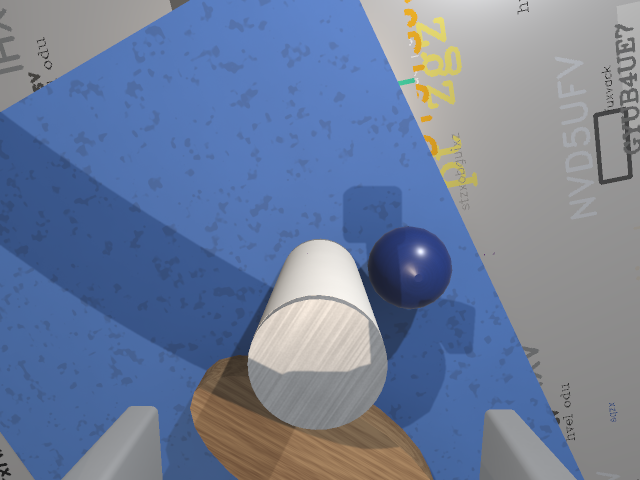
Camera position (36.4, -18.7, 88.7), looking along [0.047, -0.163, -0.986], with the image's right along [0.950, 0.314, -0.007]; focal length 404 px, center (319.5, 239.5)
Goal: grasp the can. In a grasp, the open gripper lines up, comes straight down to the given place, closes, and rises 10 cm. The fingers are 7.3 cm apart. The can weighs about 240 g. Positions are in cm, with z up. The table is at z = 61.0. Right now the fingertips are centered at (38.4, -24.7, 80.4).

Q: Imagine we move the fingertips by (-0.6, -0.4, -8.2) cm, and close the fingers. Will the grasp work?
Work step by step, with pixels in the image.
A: Open fingertips: (220, 323) and (391, 324)
Their height above the table: 11.2 cm
Way in: clear.
The fingers overlap it by 2.2 cm from their tips.
Width at the pads: 5.3 cm
Once gripped, the pads press on it head-on.
Weight: about 240 g
Center of mass: (319, 307), 0.8 cm horizontally from the middle of where it's gripped
The pads can hold that.
Answer: Yes
